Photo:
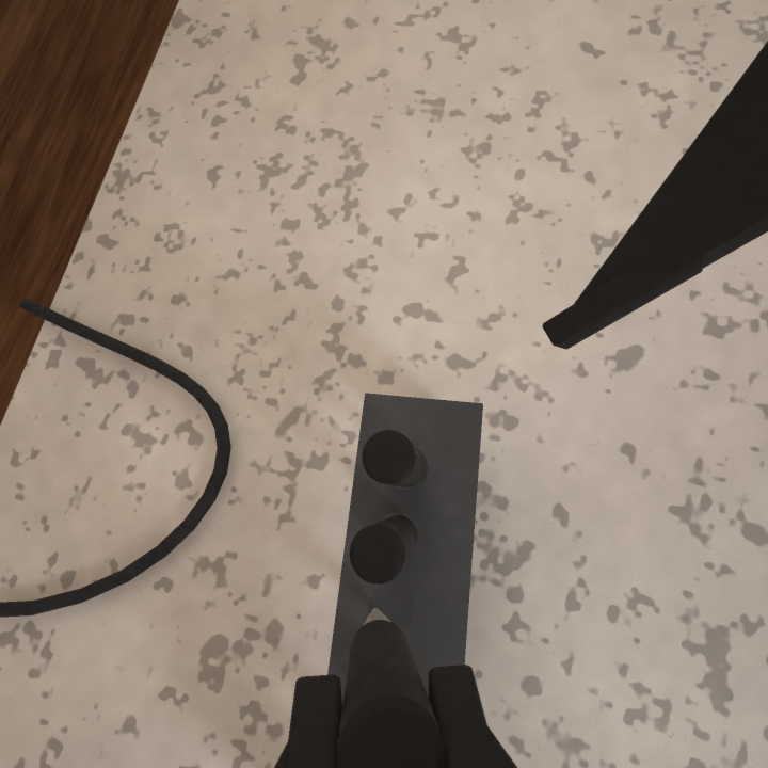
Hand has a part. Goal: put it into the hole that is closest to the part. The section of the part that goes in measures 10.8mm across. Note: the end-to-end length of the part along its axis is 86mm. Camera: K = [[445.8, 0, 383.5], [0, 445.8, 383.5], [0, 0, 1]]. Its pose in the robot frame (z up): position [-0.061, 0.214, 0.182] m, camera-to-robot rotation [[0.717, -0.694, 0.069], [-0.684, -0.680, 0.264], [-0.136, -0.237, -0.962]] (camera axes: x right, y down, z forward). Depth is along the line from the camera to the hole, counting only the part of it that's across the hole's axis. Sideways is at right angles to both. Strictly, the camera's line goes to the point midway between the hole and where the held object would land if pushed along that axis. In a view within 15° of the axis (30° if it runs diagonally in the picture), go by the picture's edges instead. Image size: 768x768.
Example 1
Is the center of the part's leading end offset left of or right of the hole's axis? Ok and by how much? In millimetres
3.1 mm left

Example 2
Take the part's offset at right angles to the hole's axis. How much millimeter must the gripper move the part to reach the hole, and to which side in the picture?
3.1 mm to the right

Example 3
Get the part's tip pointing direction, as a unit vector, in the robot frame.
[-0.17, 0.07, -0.98]

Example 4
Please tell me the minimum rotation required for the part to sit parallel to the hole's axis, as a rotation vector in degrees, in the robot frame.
[-4, -10, 0]

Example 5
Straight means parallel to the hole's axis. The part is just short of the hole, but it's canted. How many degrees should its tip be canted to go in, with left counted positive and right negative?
-6.5°

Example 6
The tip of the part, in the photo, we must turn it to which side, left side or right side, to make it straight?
right

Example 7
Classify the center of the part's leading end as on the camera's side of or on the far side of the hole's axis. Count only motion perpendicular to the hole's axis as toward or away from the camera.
far side

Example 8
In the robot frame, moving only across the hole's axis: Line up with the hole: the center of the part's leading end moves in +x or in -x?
+x

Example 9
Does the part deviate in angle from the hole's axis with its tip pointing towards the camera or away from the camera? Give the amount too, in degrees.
8.5° away

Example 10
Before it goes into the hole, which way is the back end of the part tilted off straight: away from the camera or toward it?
The back end is tilted 8.5° toward the camera.

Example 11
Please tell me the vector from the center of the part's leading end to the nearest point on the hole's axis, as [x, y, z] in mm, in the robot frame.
[4.0, -2.1, 0.0]

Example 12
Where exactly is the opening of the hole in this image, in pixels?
[390, 607]

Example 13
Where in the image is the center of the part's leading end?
[375, 611]

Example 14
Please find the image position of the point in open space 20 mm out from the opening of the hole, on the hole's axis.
[380, 627]

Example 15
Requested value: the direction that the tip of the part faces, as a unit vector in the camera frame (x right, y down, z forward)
[-0.04, 0.30, 0.95]

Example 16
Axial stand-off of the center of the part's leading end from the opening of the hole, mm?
Can't tell exactly when looking along the axis: about 0 to 7 mm. A look from the side would settle it.

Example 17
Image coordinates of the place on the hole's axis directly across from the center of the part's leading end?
[390, 607]

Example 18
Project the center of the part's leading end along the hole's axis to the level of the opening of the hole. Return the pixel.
[375, 611]

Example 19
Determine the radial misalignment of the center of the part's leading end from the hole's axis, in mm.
4.5
